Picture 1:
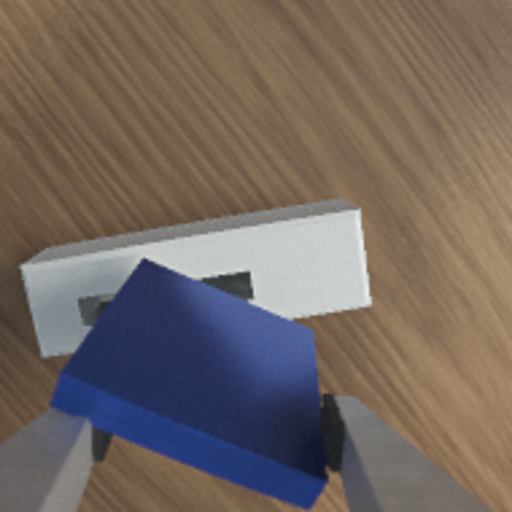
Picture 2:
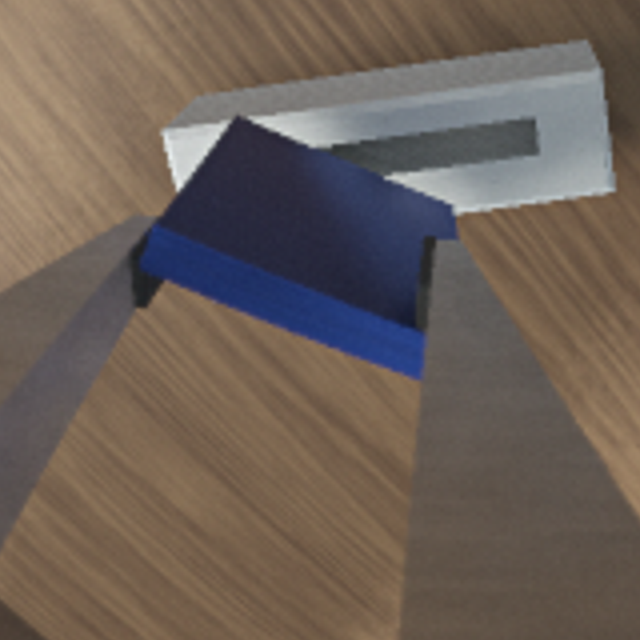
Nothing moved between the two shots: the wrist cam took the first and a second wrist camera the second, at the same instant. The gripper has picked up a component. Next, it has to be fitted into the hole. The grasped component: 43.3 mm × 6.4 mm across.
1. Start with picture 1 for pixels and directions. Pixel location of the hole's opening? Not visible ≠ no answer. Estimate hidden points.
(164, 299)

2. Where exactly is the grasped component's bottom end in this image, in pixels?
(223, 305)

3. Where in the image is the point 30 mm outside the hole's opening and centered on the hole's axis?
(150, 337)

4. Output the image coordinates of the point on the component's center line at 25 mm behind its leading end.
(212, 349)

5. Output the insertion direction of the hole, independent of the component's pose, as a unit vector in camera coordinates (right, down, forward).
[-0.02, -0.22, 0.98]

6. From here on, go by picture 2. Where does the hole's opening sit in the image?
(422, 151)

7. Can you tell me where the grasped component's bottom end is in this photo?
(339, 175)

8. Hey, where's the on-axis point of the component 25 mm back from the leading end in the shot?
(328, 220)

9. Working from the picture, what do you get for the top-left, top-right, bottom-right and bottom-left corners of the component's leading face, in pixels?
(236, 114), (453, 204), (439, 234), (224, 145)

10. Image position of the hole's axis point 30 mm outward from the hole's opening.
(412, 213)

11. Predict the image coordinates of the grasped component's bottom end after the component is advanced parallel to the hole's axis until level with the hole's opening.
(346, 156)

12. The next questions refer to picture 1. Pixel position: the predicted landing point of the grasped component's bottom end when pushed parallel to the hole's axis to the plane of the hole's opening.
(223, 294)

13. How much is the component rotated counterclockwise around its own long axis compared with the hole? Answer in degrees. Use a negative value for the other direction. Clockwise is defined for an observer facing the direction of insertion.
-32.8

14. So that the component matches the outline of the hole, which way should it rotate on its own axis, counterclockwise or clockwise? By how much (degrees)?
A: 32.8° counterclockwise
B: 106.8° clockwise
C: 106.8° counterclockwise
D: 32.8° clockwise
A

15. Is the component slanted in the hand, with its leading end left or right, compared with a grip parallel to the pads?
right

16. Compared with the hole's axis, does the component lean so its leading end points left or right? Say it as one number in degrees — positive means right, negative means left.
3.2

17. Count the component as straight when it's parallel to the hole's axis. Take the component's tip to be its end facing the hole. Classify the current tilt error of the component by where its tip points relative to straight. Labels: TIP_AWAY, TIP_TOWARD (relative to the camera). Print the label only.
TIP_TOWARD

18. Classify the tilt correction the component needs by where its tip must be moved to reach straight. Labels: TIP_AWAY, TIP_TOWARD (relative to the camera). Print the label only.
TIP_AWAY

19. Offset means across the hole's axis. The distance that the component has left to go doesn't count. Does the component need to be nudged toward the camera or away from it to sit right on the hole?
Away from it

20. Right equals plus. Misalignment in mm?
14.2 mm

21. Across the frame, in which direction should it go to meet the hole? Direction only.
left

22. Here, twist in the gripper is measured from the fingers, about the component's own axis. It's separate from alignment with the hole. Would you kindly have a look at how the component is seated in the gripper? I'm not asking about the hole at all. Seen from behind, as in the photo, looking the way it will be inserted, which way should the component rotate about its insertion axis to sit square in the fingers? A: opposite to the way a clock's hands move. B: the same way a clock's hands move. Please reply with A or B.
A

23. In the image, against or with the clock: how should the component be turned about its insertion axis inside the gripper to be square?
against the clock

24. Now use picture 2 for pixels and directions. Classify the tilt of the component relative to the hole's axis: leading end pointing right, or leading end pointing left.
left

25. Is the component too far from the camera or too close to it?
Too far from the camera, by 5.3 mm.

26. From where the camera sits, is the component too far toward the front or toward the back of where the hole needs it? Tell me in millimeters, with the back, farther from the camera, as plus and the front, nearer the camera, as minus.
+5.3 mm
